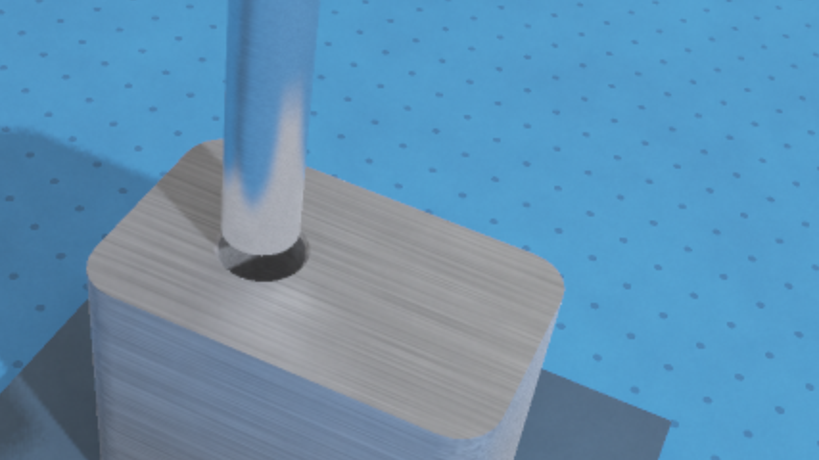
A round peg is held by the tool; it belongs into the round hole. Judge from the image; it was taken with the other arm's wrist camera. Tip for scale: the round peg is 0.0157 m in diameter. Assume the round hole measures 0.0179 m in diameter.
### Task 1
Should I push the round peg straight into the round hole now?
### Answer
Yes. It's lined up and straight, so guide it straight in.
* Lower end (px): (260, 228)
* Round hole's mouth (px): (262, 247)
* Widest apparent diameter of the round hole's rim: 89 px
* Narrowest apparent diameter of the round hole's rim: 61 px
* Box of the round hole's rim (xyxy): [217, 218, 306, 278]
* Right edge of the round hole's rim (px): (306, 250)
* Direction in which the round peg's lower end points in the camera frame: [-0.13, 0.71, 0.69]
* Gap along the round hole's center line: 4.7 mm
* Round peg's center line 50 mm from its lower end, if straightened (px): (273, 16)
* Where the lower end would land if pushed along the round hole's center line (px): (259, 245)
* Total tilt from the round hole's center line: 0.0°
